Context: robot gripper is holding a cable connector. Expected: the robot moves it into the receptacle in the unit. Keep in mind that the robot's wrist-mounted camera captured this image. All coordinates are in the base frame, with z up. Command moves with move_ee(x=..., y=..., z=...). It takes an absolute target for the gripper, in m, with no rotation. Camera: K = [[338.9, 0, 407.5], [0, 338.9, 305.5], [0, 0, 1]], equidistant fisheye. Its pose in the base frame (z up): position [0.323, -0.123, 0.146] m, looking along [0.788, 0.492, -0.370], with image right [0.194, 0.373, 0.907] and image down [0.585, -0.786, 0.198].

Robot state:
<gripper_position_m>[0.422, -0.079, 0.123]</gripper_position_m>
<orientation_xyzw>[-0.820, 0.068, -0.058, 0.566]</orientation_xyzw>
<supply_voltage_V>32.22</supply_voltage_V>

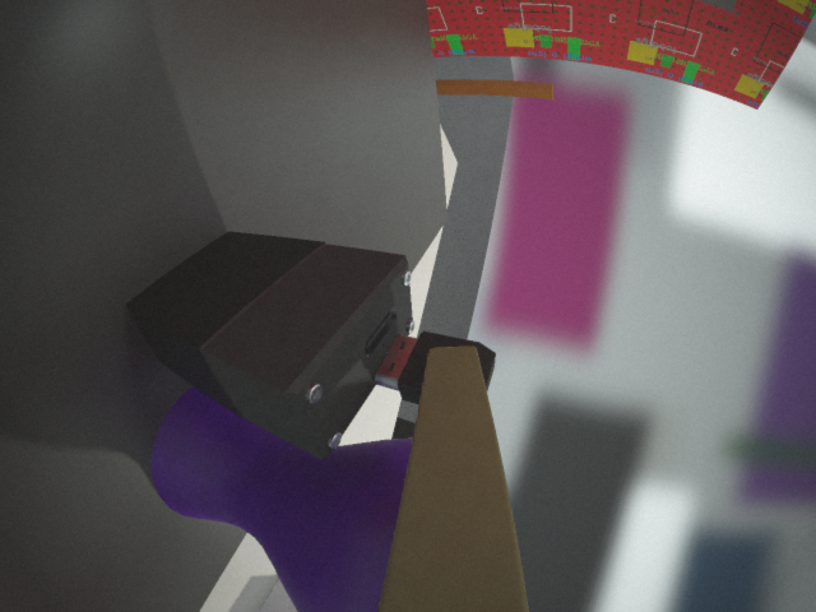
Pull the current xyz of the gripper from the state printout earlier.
[0.422, -0.079, 0.123]
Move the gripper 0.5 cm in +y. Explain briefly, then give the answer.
Now at [0.422, -0.079, 0.123]
Move by [0.000, 0.005, 0.000]
x: 0.422 + 0.000 = 0.422
y: -0.079 + 0.005 = -0.074
z: 0.123 + 0.000 = 0.123
=> move_ee(x=0.422, y=-0.074, z=0.123)
